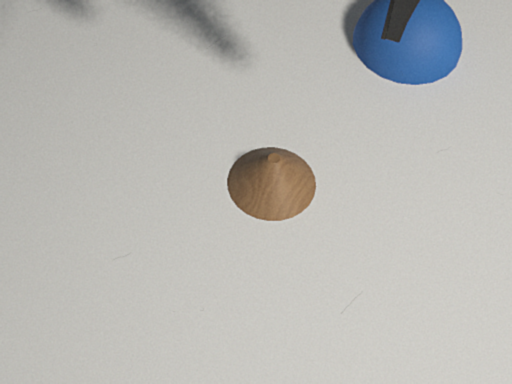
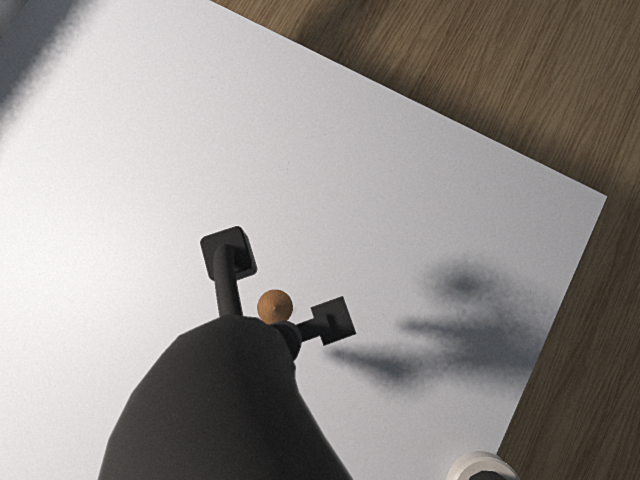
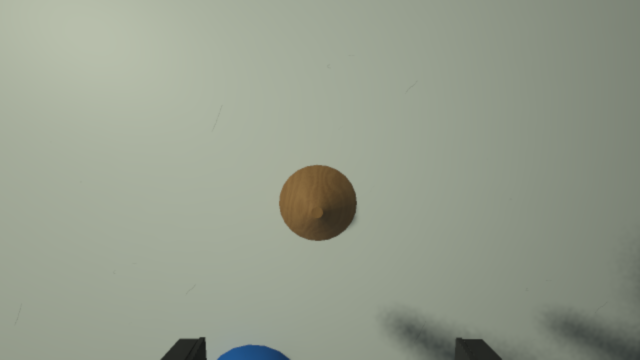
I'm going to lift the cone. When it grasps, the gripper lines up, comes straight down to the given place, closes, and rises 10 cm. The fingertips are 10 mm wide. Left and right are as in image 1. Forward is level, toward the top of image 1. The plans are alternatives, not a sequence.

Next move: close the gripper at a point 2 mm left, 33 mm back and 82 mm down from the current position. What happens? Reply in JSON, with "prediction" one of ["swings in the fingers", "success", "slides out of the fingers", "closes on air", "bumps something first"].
{"prediction": "slides out of the fingers"}

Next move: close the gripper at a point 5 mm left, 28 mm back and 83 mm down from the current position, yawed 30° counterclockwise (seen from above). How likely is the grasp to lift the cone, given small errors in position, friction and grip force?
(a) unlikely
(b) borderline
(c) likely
a

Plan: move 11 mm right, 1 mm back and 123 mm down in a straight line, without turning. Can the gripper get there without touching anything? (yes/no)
no

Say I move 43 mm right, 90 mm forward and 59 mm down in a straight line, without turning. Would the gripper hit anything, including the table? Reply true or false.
false

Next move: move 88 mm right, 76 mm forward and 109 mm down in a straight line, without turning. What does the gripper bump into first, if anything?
The table
